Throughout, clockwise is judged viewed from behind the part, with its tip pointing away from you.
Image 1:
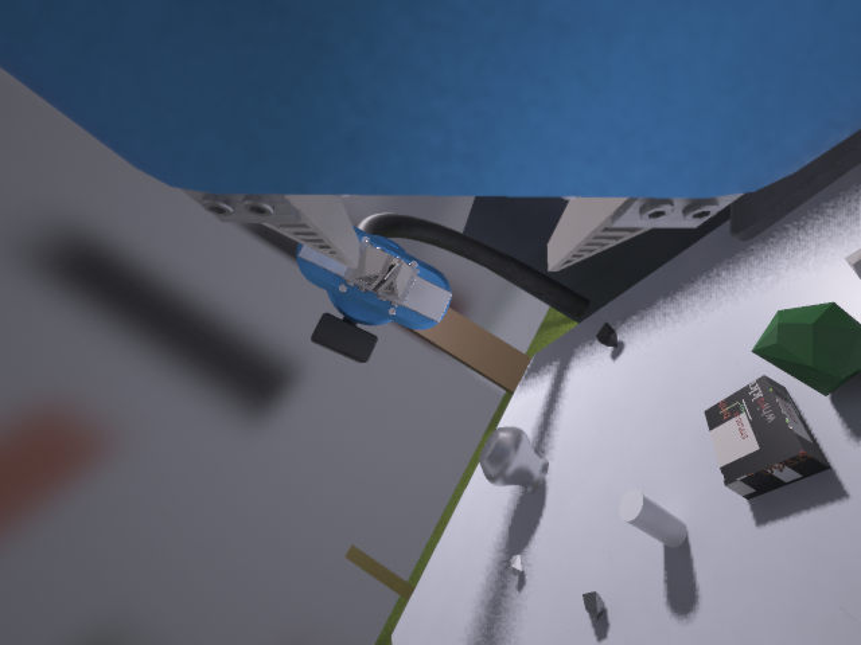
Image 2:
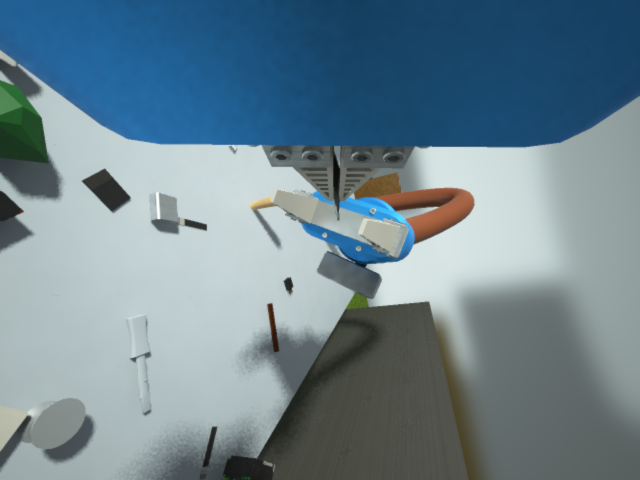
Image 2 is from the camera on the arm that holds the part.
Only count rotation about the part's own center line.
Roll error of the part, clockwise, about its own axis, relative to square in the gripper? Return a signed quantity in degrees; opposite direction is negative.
-15

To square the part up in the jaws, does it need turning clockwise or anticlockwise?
Clockwise
